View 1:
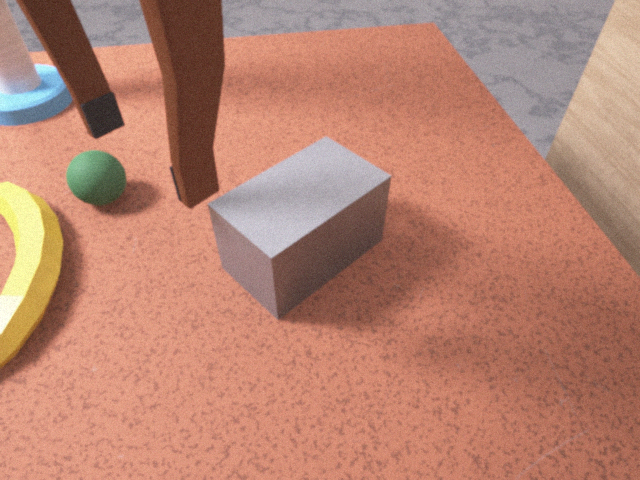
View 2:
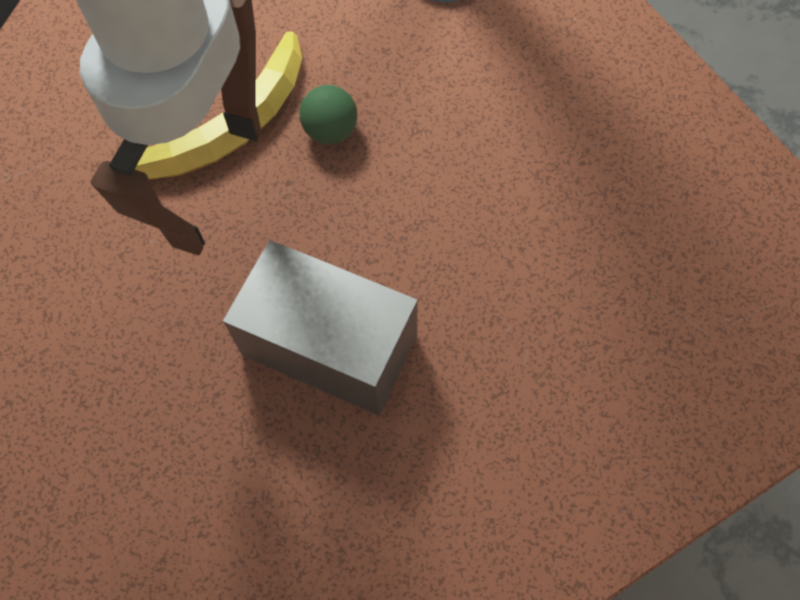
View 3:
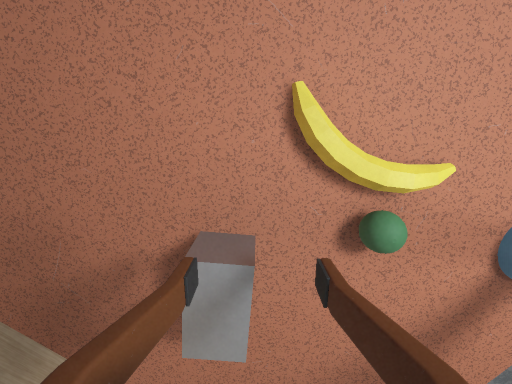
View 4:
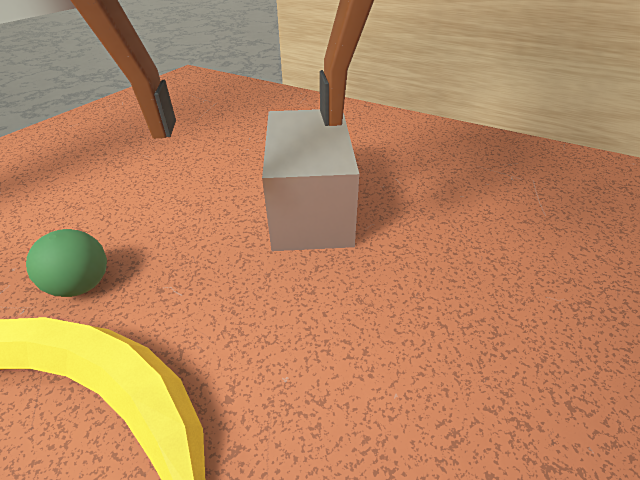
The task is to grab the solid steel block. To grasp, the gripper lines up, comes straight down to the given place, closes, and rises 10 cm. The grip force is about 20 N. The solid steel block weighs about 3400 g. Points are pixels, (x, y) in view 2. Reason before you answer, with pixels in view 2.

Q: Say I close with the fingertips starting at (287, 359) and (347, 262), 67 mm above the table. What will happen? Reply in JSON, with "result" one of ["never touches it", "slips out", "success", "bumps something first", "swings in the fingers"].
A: Way in: clear.
Between the pads: nothing. They close 2 mm short of it.
Answer: {"result": "never touches it"}
